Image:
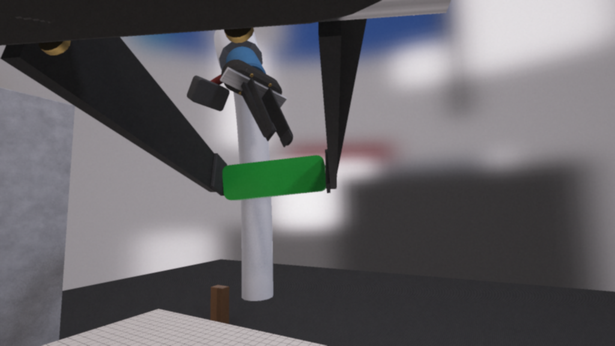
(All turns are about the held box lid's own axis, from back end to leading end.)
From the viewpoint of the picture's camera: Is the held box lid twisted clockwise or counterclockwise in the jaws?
Counterclockwise
